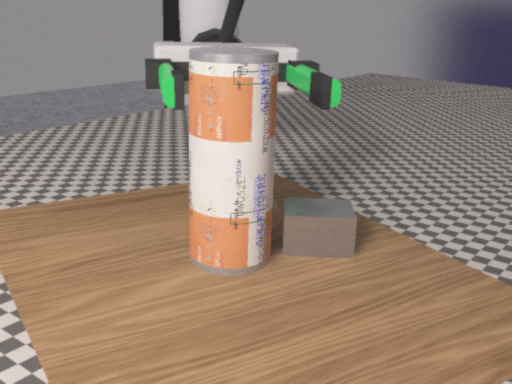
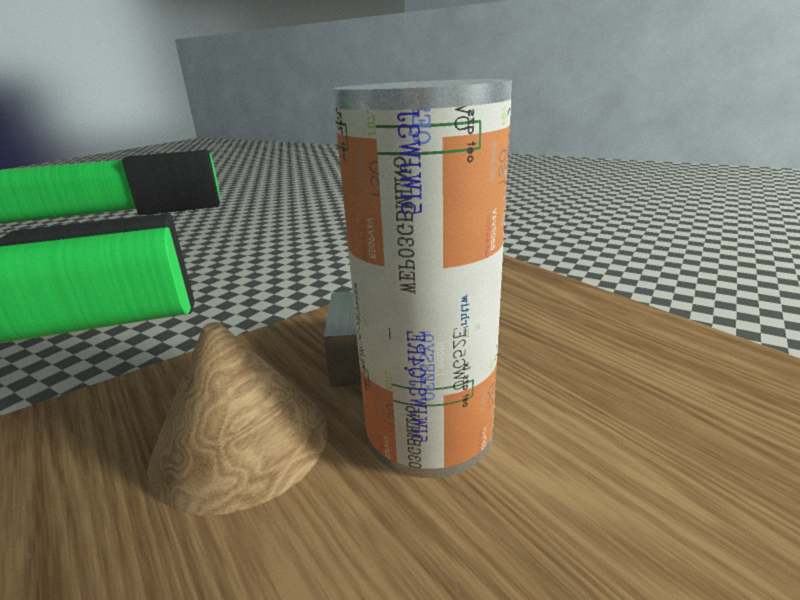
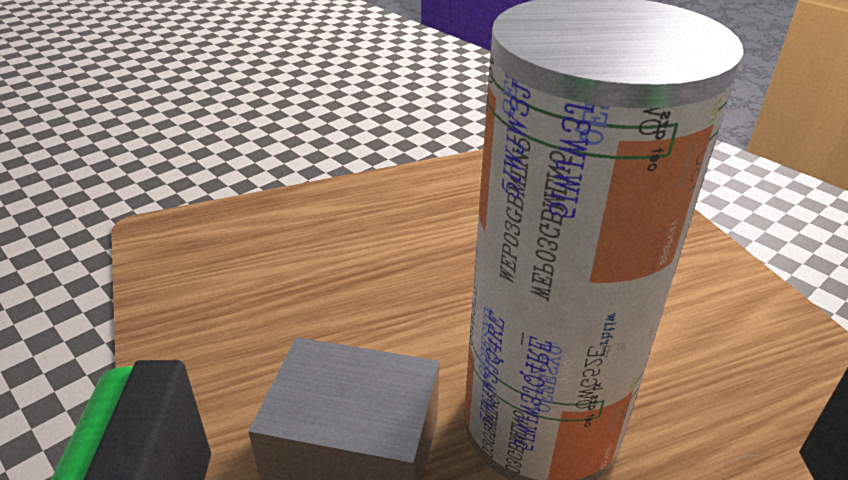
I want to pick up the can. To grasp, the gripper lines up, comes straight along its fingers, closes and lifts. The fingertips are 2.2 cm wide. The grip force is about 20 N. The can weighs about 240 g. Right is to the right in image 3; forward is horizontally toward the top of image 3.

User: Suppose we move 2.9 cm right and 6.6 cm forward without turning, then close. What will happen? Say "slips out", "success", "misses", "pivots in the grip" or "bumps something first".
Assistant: success
